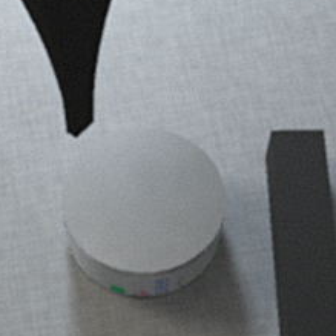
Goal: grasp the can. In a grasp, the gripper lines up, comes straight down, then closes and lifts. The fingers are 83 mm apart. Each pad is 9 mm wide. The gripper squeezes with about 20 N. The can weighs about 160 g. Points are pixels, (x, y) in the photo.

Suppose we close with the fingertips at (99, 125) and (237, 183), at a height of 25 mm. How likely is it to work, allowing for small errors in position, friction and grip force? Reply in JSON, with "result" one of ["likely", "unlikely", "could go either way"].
{"result": "unlikely"}
